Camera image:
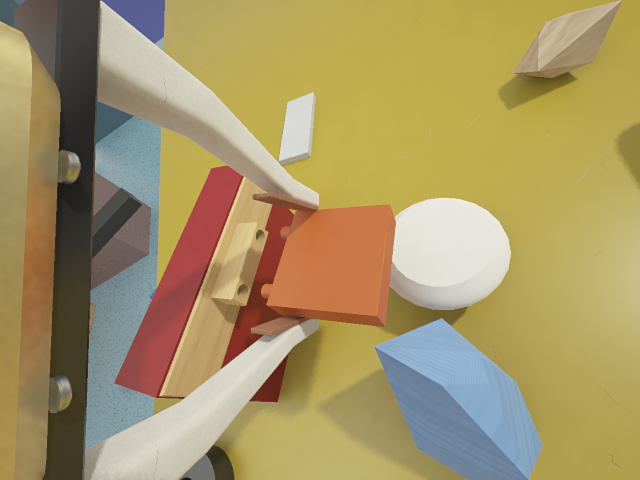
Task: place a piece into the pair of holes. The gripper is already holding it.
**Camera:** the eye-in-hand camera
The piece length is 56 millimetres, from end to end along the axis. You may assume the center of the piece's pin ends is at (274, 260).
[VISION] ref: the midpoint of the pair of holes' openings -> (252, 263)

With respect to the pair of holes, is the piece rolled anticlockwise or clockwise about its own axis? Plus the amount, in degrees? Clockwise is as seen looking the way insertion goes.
3° clockwise

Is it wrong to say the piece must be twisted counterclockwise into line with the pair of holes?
No

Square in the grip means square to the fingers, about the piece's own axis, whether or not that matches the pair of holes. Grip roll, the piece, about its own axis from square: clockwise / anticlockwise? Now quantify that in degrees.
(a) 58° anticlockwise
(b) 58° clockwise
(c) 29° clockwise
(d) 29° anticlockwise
c

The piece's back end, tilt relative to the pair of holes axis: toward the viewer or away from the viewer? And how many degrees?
0°

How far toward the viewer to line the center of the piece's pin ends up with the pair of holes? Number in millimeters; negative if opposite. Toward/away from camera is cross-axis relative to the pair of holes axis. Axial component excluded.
-4
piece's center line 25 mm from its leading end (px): (320, 261)
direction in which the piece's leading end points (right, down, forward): [-0.90, 0.02, 0.44]
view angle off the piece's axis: 55°
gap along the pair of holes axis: 17 mm
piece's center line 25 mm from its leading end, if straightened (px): (320, 261)
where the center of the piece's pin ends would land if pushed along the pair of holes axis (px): (247, 260)
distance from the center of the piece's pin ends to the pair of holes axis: 4 mm
